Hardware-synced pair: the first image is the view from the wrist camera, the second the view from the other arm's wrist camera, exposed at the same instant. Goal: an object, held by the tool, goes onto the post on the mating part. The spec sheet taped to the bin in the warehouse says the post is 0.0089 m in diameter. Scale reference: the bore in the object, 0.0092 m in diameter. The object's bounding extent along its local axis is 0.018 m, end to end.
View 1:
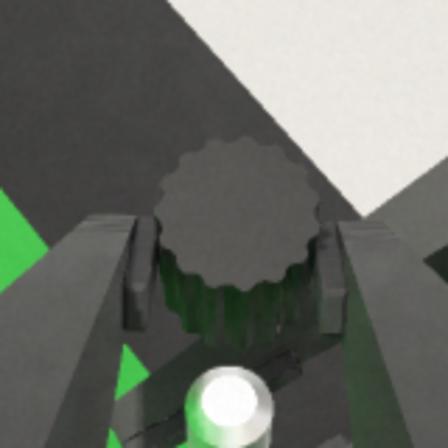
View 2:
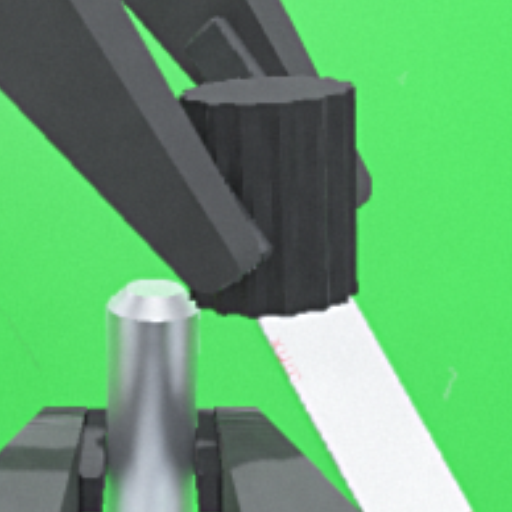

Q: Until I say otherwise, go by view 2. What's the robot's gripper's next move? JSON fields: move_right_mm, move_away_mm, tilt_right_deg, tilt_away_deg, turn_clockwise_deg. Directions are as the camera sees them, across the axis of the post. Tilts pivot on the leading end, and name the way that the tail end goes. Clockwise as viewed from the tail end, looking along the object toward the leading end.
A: {"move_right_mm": -11.0, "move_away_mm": 6.1, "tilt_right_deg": 5, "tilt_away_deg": -3, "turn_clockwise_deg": 0}

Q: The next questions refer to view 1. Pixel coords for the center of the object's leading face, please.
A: x=235, y=279

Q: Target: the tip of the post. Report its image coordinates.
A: x=229, y=400

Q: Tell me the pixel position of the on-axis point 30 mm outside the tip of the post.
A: x=232, y=272

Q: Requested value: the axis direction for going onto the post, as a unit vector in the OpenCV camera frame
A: [-0.01, 0.41, 0.91]

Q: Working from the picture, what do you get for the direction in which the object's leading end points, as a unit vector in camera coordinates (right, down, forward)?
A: [0.00, 0.32, 0.95]

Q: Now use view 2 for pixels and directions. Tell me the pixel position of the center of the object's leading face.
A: x=273, y=293

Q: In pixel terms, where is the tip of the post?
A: x=154, y=288

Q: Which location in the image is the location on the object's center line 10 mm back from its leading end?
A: x=269, y=184

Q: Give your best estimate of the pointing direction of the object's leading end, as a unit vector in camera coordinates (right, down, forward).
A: [0.06, 0.93, 0.37]

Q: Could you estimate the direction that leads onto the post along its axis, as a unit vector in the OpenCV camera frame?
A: [-0.02, 0.91, 0.41]

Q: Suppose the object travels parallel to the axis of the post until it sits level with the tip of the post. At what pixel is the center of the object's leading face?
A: x=271, y=313

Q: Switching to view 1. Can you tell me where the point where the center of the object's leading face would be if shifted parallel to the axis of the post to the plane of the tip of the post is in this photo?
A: x=235, y=286
